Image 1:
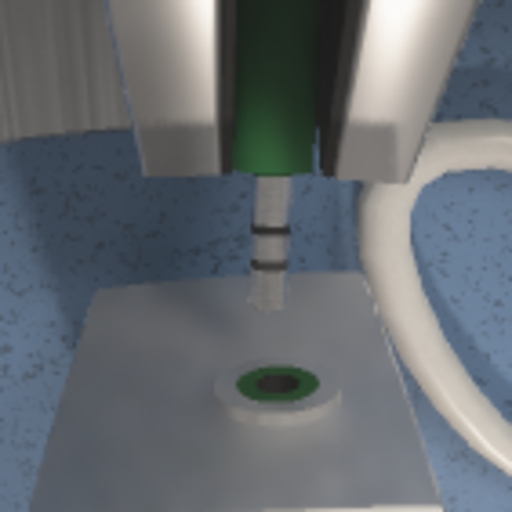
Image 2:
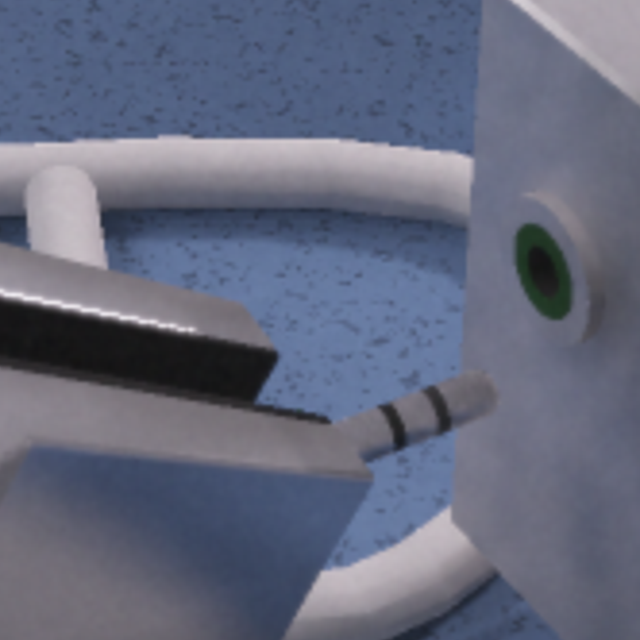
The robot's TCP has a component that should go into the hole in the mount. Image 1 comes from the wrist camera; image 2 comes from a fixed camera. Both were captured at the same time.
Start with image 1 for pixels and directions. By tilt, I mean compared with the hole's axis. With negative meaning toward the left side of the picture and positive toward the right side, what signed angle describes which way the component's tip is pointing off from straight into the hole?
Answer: -5°

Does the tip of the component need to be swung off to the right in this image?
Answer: Yes.

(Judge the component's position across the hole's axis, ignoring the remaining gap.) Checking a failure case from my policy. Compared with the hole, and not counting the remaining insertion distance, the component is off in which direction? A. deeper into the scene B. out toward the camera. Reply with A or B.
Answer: A

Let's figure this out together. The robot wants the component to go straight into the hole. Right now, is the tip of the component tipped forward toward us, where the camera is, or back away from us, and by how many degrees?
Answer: Forward toward us, 5 degrees.

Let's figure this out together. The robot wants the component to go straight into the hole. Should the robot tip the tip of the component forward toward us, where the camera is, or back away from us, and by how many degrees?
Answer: Back away from us, 5 degrees.
